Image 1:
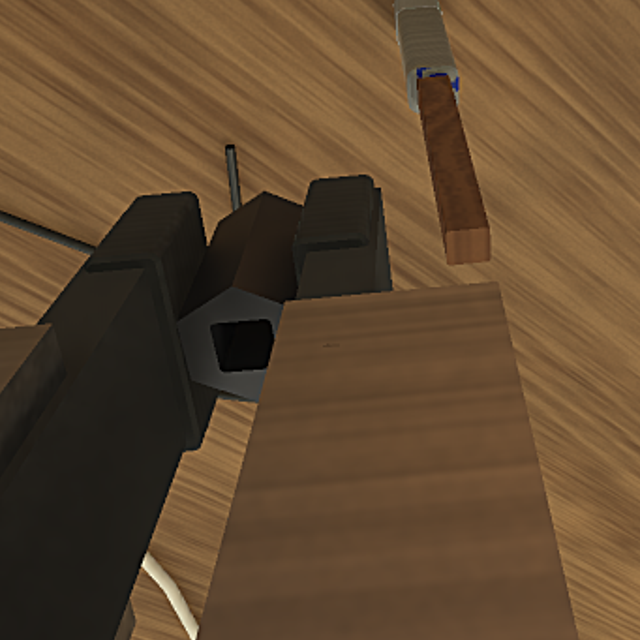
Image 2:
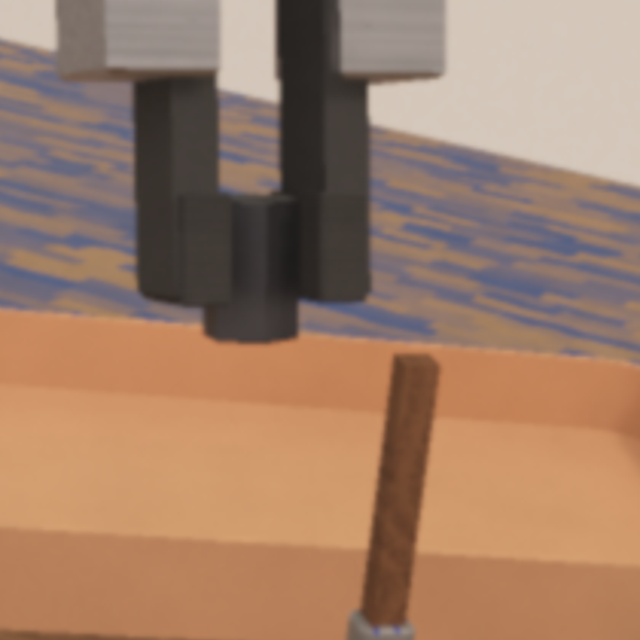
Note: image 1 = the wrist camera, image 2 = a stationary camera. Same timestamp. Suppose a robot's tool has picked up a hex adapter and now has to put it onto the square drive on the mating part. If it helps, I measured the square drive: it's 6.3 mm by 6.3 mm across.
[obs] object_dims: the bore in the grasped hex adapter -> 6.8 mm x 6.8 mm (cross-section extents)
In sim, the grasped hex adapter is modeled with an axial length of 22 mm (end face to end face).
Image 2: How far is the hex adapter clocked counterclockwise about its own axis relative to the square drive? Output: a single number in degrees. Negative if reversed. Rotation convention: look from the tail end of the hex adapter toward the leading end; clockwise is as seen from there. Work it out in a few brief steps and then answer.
Across its leading end, its midline runs from (209, 339) to (291, 335)
Matched to the square drive, that would run from (208, 339) to (291, 335)
So it's rolled about 2° counterclockwise
=> 2
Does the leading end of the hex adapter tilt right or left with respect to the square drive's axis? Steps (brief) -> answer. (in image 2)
Leading end at (250, 337)
20 mm back along its center line: (250, 213)
If it were straight, that would be at (263, 216)
The difference has a component of 14.2 px left
At about 6.35 px/mm, that's 14.2 / 6.35 = 2.2 mm
Its tail end leans asin(2.2 / 20) = 6° that way, so its leading end points right
=> Right
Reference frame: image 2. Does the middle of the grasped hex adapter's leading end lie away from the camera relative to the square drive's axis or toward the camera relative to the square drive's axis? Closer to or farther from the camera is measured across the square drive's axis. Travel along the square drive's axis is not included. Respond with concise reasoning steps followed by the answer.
Image 2: leading end at (250, 337), square drive at (417, 359)
Image 1: leading end at (274, 241), square drive at (468, 246)
Let g be the gap along the axis, d the offset away from image 2's camera, and s the offset to the right in image 2
s ≈ -27.1 mm
In image 2 it looks -0.1 mm out along the axis: 0.96 g + 0.28 d + 0.01 s = -0.1
In image 1 it looks -6.4 mm out along the axis: 0.65 g - 0.67 d + 0.35 s = -6.4
Solving: g = 1.2 mm, d = -3.5 mm
=> Toward
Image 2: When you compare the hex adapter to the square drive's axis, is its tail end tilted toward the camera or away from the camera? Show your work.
Leading end at (250, 337)
20 mm back along its center line: (250, 213)
If it were straight, that would be at (263, 216)
The difference has a component of 3.6 px away from the camera
At about 1.45 px/mm, that's 3.6 / 1.45 = 2.5 mm
Its tail end leans asin(2.5 / 20) = 7° that way, so its leading end points toward the camera
=> Away
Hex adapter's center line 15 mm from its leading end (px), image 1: (256, 306)
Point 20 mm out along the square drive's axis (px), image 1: (492, 352)
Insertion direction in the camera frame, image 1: [-0.10, -0.53, 0.84]
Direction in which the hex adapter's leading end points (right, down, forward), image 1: [-0.03, -0.40, 0.92]
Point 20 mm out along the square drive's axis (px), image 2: (432, 240)
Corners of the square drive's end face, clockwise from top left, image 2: (392, 352), (428, 353), (441, 365), (405, 364)
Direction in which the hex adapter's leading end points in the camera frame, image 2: [-0.02, 0.99, 0.17]
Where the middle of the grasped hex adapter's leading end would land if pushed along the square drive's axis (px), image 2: (249, 345)
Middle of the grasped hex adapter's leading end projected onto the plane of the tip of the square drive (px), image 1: (275, 235)
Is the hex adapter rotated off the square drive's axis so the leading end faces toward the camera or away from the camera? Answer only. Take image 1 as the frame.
Away
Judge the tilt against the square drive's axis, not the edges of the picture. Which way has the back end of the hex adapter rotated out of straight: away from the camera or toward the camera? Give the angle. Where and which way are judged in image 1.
Toward the camera, 9°
